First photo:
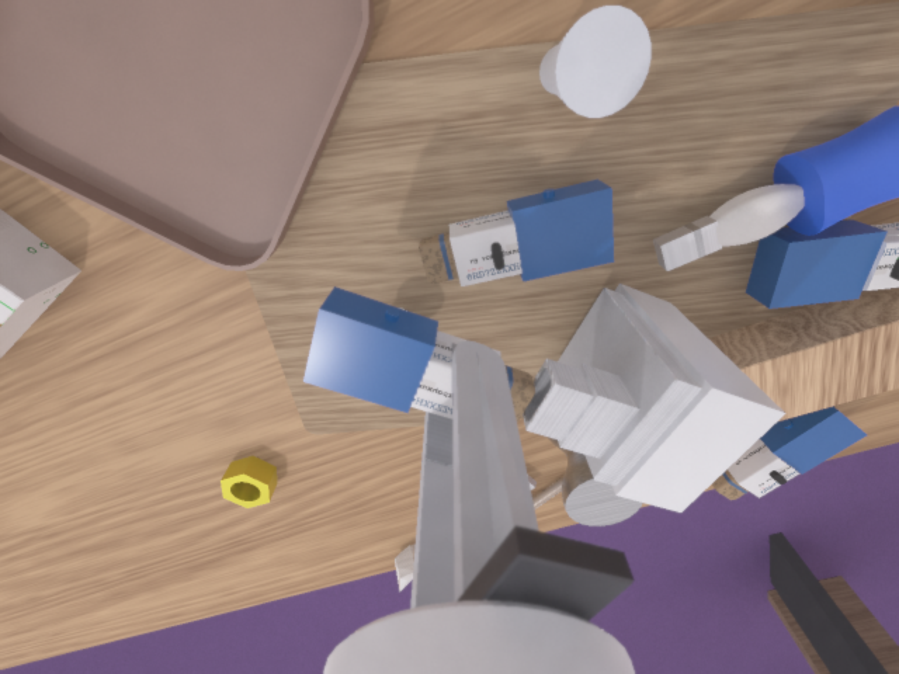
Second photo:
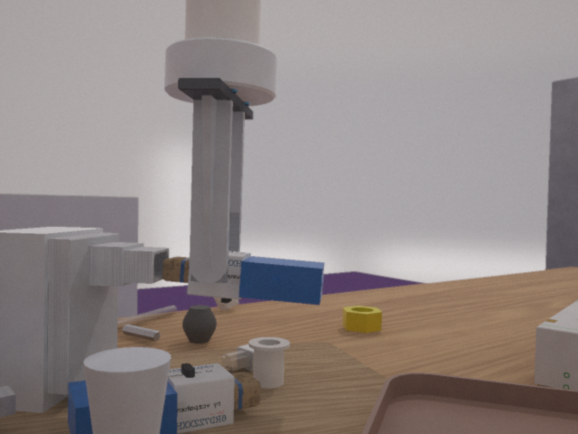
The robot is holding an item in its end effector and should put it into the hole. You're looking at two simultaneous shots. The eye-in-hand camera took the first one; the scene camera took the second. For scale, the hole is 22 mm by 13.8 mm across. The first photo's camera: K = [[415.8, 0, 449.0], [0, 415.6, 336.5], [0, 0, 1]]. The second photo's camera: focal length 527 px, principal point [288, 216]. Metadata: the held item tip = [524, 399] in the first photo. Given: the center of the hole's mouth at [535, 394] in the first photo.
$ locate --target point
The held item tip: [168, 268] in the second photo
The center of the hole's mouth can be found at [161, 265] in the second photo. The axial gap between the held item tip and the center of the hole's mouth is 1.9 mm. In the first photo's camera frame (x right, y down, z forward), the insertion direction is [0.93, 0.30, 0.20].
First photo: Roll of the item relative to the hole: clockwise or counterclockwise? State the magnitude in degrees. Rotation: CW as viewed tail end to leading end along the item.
clockwise, 1°
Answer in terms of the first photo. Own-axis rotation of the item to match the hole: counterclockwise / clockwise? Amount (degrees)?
counterclockwise, 1°
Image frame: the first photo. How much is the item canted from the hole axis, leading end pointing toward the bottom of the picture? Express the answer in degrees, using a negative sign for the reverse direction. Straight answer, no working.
1
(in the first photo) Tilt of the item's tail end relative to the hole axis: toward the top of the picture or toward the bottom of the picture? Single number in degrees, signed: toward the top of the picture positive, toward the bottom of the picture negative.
1
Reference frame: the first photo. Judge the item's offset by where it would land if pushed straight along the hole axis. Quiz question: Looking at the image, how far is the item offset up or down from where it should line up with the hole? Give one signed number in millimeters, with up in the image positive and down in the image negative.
-3.7 mm
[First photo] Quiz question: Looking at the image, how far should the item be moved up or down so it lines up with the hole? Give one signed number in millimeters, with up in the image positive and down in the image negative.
+3.7 mm
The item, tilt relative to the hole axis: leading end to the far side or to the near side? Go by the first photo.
near side
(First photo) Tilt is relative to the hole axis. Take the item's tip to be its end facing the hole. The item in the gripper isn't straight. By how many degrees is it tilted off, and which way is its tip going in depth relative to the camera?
3°, tip toward the camera
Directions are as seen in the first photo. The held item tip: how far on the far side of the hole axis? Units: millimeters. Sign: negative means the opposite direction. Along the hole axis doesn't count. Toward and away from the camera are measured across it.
5.5
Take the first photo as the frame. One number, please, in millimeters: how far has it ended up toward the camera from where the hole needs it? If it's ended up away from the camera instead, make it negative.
-5.5 mm
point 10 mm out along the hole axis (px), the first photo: [514, 387]
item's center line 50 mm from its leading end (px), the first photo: [414, 364]
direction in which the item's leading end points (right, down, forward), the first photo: [0.94, 0.31, 0.14]
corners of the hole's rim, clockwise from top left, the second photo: [154, 254], [168, 251], [168, 274], [154, 279]
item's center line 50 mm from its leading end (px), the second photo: [252, 276]
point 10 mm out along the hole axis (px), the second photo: [178, 265]
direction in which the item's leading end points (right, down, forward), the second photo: [-0.99, -0.08, 0.10]
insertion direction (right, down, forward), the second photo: [-0.99, -0.03, 0.12]
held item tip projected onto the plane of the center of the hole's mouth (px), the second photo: [165, 268]
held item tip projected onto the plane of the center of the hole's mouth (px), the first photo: [528, 400]
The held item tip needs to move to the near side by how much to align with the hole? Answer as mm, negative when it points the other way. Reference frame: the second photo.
6.4
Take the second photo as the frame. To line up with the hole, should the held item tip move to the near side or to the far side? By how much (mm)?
near side, 6.4 mm
